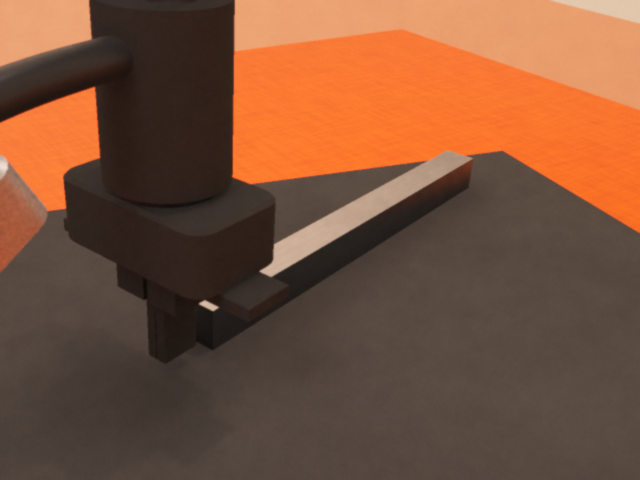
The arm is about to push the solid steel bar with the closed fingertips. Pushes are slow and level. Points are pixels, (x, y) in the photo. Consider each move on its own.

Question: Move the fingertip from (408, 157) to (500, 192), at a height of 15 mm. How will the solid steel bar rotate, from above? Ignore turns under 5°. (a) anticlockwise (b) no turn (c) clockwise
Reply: c

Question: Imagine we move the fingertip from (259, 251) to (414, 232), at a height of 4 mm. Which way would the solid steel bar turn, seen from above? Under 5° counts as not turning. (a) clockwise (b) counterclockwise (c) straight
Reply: c

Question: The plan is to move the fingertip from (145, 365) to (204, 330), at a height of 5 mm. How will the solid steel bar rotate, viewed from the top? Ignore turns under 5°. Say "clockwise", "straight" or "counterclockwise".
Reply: straight
